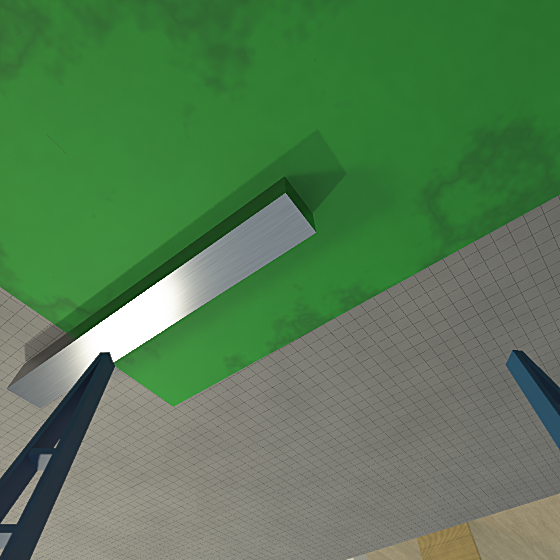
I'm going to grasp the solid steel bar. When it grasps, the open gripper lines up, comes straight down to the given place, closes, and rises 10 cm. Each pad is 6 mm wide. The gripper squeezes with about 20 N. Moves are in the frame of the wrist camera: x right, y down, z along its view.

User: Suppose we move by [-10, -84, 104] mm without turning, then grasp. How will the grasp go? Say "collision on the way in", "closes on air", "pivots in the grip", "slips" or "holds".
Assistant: closes on air

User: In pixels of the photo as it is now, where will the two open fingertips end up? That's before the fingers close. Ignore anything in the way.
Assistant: [176, 165] and [378, 165]

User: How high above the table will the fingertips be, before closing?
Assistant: 6 mm

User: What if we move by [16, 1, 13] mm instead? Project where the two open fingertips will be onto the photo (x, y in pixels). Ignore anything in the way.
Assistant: [181, 352] and [534, 351]

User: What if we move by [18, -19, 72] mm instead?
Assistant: [218, 287] and [455, 286]

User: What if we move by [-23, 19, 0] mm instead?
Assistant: [28, 429] and [425, 426]

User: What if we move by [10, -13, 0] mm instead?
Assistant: [149, 310] and [544, 309]

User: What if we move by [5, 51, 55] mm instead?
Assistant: [182, 453] and [444, 451]

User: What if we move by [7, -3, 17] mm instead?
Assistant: [158, 339] and [499, 338]
